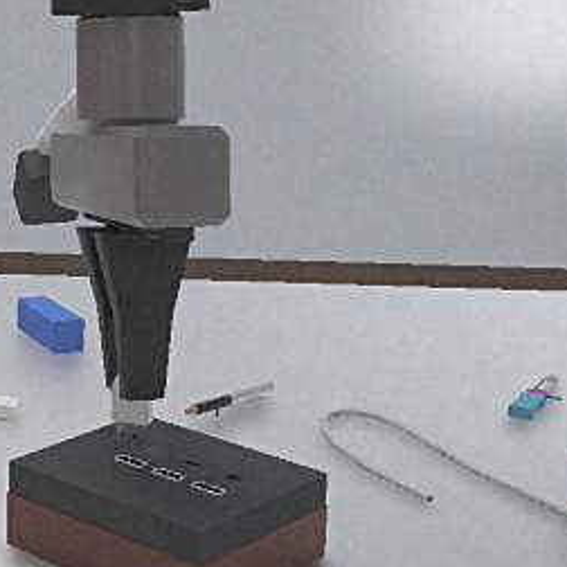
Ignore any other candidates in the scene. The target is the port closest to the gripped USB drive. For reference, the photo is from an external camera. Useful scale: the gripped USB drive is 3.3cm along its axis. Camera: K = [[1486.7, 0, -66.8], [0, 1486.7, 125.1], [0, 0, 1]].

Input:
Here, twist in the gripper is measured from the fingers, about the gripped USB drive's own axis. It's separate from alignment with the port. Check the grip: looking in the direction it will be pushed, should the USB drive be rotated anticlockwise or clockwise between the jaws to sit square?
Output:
It should be rotated anticlockwise between the jaws.
